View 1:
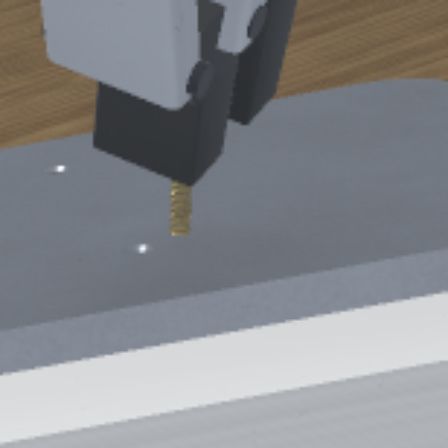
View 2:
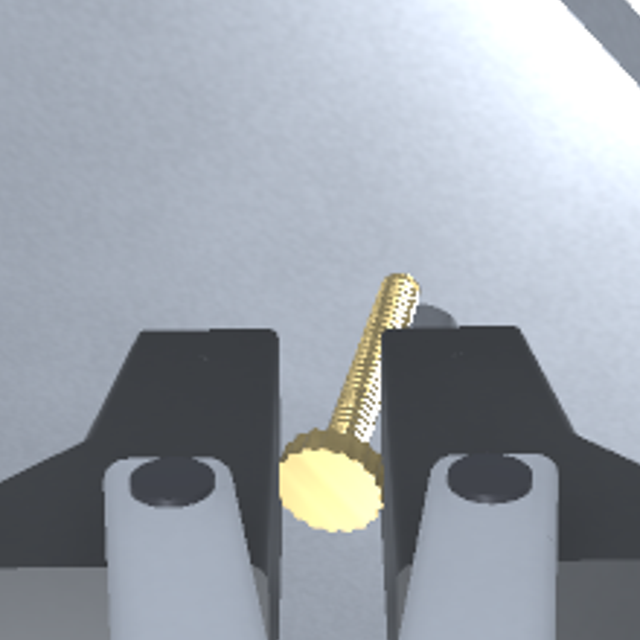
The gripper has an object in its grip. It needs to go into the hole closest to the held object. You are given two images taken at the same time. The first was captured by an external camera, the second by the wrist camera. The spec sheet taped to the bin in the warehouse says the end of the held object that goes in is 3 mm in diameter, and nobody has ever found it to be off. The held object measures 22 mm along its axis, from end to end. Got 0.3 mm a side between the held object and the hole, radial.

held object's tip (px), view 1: [179, 232]
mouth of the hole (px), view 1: [135, 250]
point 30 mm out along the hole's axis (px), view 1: [108, 32]
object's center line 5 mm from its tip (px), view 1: [181, 197]
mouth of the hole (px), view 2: [428, 325]
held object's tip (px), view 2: [401, 288]
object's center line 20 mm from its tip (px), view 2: [335, 470]
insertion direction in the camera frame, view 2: [0.25, -0.72, 0.65]
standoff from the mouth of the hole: 0.21 cm
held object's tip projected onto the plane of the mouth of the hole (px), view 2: [408, 266]
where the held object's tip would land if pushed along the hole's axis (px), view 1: [181, 247]
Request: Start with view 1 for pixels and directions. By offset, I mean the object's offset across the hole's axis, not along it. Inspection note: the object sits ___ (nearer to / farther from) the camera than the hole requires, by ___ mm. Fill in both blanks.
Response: Nearer to, 1.9 mm
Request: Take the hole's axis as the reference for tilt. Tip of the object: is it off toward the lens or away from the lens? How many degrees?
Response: Away from the lens, 6°
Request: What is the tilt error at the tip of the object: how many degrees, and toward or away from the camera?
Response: 6° away from the camera
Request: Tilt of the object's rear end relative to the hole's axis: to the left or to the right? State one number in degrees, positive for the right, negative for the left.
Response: 9
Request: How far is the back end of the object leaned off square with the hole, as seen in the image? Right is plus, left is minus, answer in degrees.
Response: 9°
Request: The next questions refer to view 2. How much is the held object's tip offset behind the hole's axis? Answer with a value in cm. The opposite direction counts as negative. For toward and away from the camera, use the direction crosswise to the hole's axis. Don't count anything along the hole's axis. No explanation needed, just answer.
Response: -0.58
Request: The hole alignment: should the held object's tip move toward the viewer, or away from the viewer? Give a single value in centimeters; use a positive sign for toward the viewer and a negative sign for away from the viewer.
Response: -0.58
